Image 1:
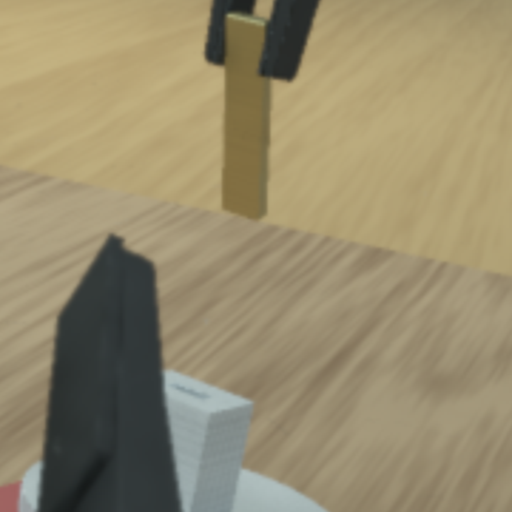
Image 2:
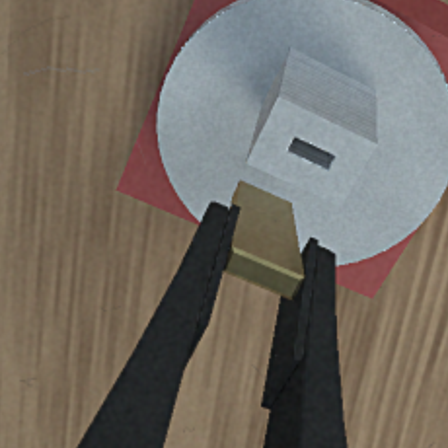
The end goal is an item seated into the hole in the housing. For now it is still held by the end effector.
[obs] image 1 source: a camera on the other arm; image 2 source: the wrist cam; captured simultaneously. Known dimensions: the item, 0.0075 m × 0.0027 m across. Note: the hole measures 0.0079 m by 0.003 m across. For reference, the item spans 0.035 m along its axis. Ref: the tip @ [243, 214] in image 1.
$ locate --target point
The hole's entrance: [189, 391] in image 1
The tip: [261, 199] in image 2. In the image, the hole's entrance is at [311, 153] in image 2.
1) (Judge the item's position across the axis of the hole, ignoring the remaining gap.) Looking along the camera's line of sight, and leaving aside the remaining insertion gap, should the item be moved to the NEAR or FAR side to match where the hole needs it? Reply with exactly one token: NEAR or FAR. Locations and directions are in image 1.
FAR
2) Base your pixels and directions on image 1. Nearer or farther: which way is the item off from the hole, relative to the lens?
Nearer
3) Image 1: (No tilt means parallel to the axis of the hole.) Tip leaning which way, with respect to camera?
Away from the camera.
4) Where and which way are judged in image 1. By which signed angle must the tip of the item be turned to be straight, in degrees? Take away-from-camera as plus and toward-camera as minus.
-16°
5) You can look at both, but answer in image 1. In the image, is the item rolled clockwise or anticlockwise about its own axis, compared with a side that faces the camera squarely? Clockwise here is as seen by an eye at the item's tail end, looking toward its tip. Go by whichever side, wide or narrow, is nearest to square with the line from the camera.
clockwise
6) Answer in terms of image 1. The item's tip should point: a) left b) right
a
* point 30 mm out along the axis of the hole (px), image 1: [221, 230]
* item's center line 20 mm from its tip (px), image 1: [247, 103]
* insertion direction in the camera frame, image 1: [-0.18, 0.97, 0.18]
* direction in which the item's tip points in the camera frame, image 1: [-0.01, 0.90, 0.44]
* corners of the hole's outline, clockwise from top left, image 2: [294, 137], [335, 156], [327, 170], [287, 151]
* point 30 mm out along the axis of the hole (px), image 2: [299, 243]
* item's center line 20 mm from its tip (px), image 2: [262, 236]
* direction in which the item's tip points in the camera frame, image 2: [-0.15, -0.27, 0.95]
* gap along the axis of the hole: 35.4 mm
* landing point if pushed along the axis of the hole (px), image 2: [284, 98]
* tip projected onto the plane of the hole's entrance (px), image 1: [204, 411]
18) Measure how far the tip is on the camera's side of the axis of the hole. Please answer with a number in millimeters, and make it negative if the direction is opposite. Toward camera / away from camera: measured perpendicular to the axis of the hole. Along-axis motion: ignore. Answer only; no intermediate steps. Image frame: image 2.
9.3
